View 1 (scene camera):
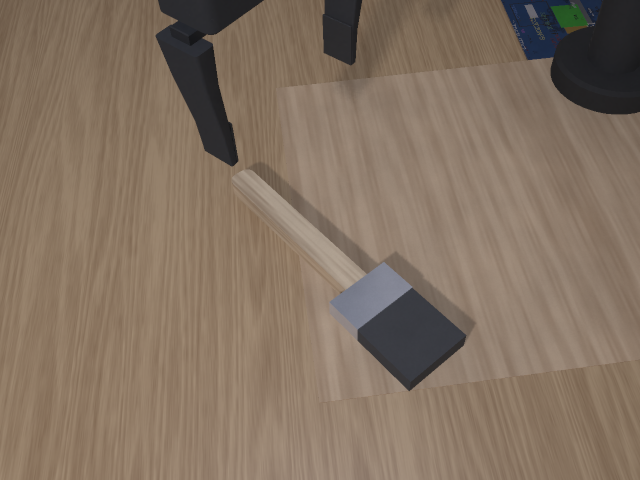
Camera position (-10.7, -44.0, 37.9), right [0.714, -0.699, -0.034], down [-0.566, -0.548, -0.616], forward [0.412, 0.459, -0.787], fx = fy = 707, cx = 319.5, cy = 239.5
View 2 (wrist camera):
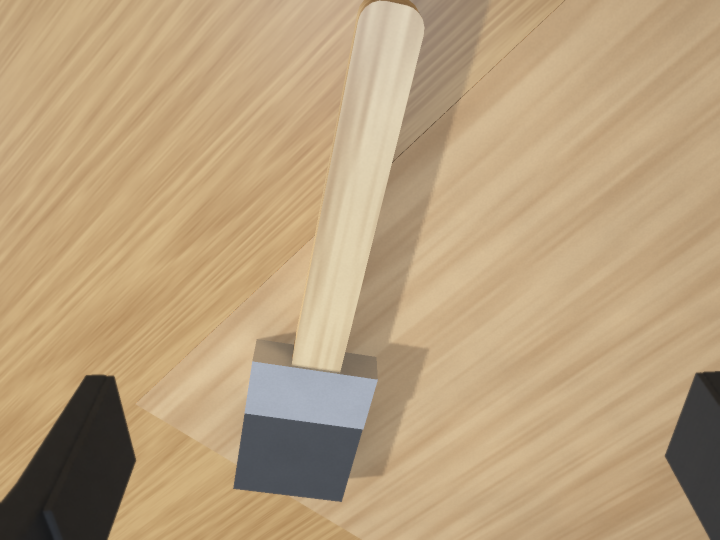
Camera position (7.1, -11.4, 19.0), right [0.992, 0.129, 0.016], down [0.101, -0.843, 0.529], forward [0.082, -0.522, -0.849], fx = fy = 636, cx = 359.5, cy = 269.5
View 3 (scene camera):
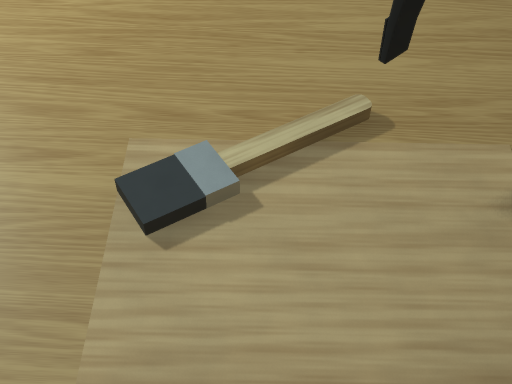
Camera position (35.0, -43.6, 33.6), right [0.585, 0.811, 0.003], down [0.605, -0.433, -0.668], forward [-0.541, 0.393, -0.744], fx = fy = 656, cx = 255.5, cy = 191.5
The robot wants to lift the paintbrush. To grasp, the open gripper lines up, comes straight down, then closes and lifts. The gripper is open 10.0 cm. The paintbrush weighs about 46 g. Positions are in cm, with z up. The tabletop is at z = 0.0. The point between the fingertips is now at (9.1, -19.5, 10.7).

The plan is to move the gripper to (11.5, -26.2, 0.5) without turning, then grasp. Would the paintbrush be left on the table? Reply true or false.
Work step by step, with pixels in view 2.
Open fingertips: (284, 356) and (551, 354)
Their height above the table: 0.5 cm
Way in: a finger hits the paintbrush at (281, 390).
Answer: true
